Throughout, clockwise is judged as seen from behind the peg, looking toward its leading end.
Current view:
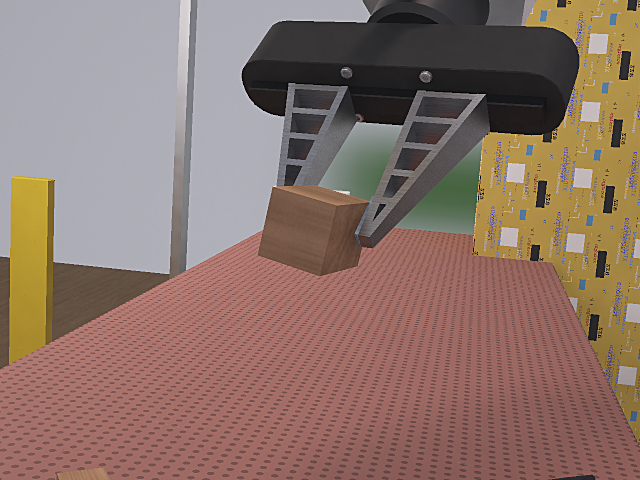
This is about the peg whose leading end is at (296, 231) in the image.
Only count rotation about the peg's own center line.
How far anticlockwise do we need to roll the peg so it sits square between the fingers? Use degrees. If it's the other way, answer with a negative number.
-9

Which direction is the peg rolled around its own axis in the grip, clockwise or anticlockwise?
anticlockwise
